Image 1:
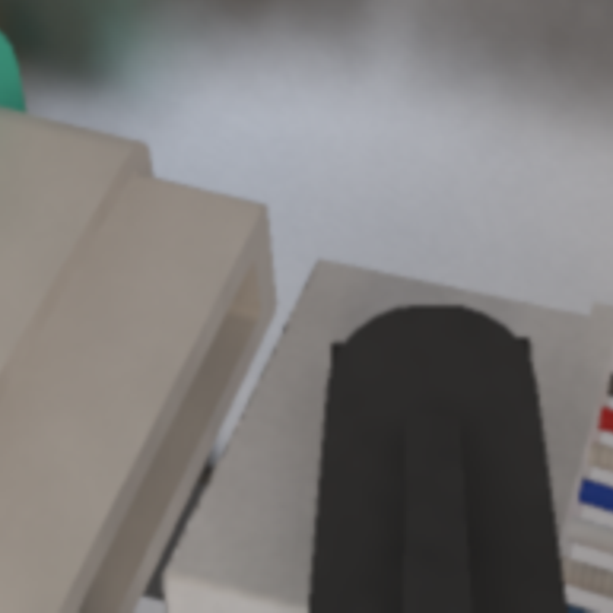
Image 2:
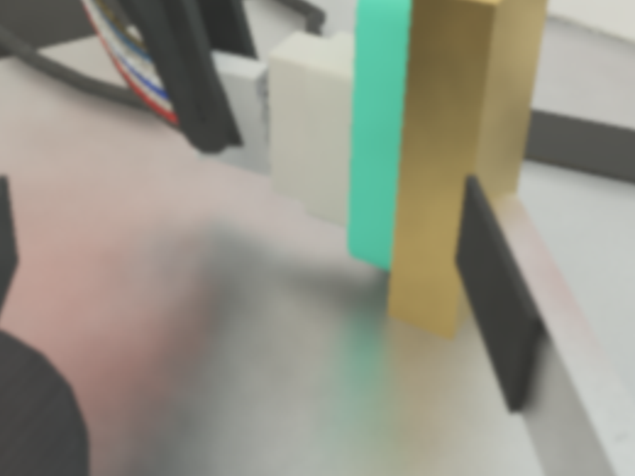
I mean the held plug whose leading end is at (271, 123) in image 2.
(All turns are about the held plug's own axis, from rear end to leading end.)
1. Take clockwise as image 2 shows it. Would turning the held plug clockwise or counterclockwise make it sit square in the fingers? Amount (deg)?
9° clockwise
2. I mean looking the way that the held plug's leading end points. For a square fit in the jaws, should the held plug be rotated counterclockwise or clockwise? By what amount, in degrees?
9° counterclockwise
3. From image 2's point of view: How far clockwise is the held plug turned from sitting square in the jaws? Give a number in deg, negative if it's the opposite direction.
-9
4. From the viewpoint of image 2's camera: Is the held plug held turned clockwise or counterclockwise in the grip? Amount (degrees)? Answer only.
9° counterclockwise
